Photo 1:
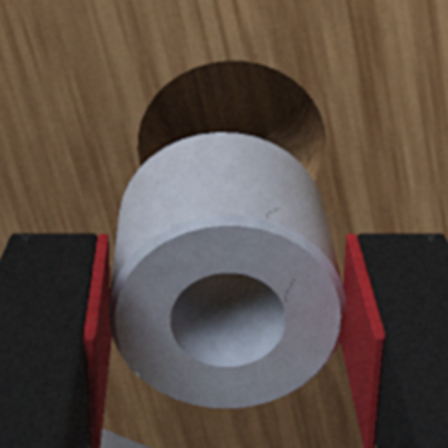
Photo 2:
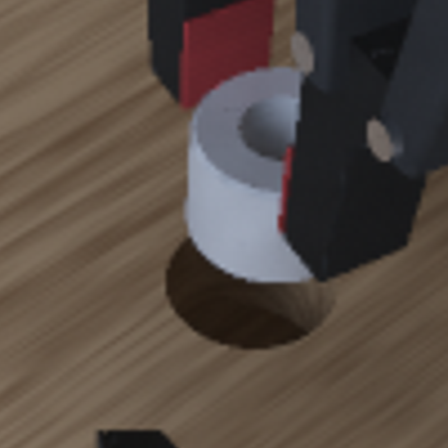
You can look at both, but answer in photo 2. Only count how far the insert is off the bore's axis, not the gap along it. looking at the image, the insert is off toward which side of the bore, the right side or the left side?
the right side
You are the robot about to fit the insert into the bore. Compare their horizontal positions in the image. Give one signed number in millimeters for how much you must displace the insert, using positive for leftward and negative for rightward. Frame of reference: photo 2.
+2.4 mm
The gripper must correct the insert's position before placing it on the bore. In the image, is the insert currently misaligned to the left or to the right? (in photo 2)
To the right
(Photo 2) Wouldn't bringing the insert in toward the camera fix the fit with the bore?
No
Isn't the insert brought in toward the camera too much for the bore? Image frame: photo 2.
Yes
